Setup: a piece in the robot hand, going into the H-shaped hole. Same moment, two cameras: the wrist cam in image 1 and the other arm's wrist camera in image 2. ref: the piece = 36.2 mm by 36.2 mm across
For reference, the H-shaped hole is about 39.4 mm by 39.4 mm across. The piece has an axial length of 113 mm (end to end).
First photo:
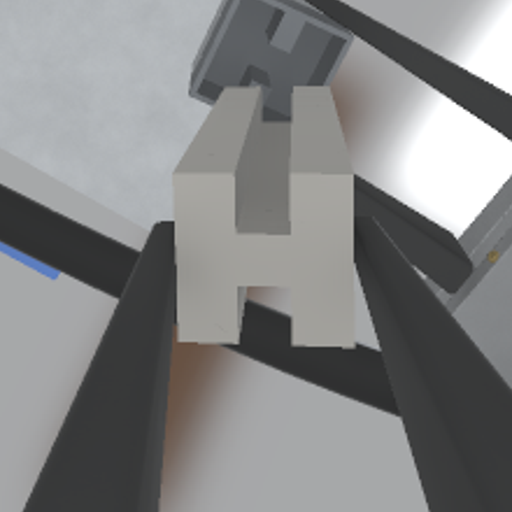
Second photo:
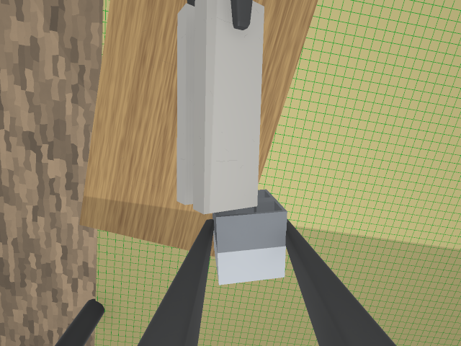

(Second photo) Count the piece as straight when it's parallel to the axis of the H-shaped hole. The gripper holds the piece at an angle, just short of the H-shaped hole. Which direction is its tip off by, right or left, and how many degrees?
Left, 3 degrees
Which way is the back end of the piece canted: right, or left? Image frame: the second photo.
It's canted right.
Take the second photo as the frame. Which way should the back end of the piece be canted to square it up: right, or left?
It should be canted left.
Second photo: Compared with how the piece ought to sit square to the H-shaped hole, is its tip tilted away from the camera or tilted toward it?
Toward it
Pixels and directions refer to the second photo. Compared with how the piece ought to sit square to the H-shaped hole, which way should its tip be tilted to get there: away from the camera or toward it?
Away from the camera
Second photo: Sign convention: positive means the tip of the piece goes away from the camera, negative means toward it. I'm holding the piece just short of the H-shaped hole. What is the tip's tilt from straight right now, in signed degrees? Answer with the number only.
-9
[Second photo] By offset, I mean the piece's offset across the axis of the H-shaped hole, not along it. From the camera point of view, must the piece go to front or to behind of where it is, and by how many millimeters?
To behind, 15.3 mm
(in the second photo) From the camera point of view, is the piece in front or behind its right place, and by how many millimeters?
In front, 15.3 mm
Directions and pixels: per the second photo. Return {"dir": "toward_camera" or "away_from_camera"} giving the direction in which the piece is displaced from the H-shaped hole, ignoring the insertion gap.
{"dir": "toward_camera"}
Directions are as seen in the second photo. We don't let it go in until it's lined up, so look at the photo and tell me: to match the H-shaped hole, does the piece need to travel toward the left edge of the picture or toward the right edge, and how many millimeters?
Toward the right edge, 19.2 mm
